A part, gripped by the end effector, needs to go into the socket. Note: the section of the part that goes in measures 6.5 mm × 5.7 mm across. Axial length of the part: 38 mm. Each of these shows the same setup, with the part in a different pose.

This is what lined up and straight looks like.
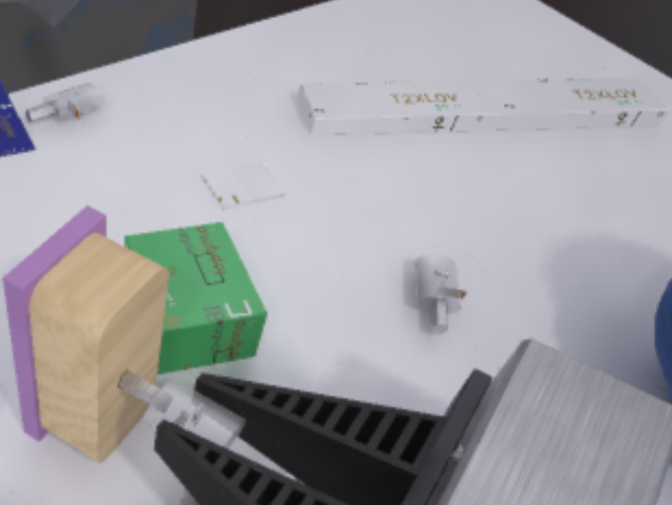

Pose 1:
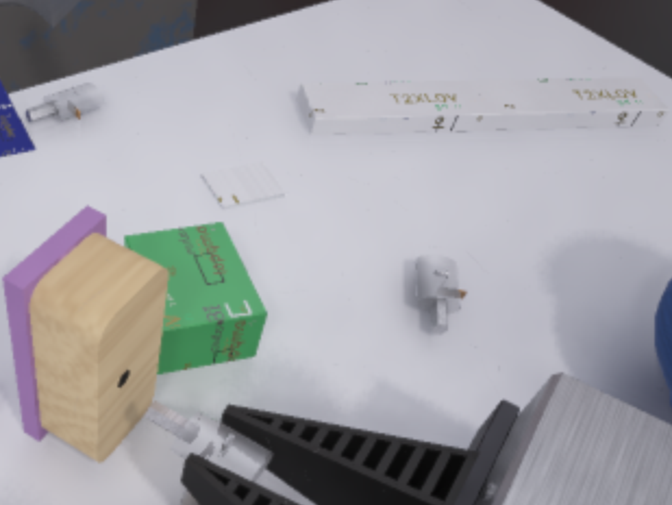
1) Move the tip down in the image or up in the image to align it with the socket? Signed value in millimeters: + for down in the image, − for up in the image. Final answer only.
-4
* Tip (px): x=151, y=409

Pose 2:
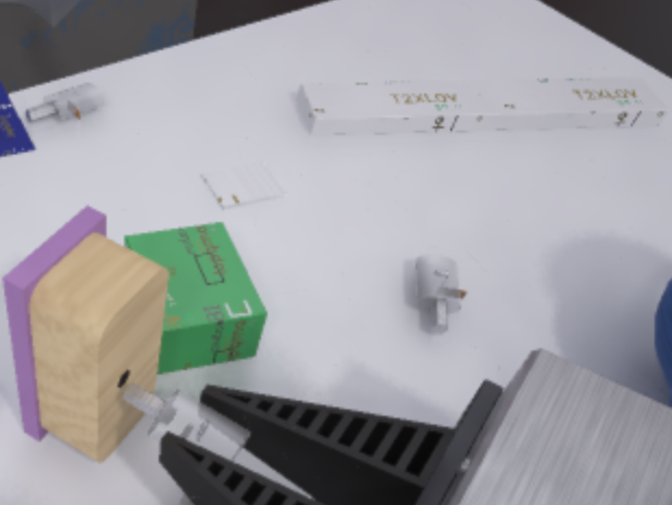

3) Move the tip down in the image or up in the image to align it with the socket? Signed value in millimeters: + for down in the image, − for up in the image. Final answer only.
-3

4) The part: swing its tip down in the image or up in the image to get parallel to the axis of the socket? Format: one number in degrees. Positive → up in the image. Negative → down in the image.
0
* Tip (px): x=127, y=390

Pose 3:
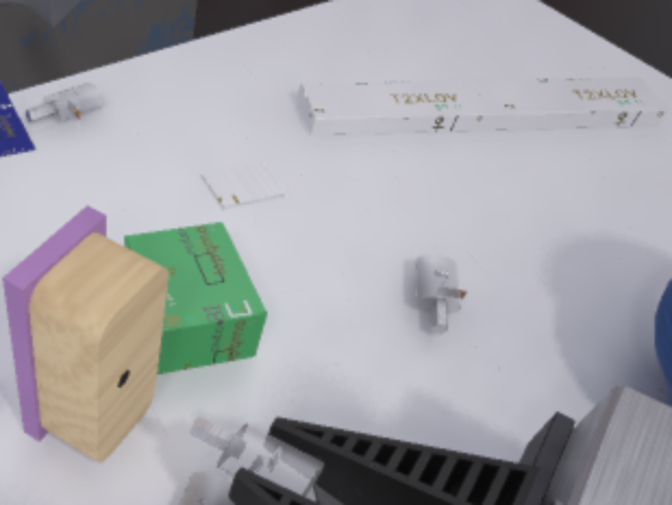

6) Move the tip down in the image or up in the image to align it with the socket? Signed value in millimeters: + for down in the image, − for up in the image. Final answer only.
-1

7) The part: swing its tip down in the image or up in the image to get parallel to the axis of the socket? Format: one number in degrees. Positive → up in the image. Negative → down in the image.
3
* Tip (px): x=195, y=425

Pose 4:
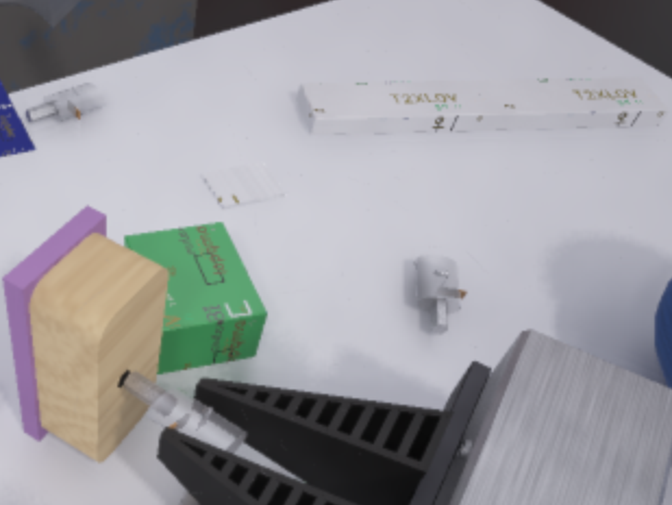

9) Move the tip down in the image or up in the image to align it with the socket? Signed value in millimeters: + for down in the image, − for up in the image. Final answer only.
1

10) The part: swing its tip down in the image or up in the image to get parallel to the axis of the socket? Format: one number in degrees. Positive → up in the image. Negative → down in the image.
-3
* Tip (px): x=129, y=379
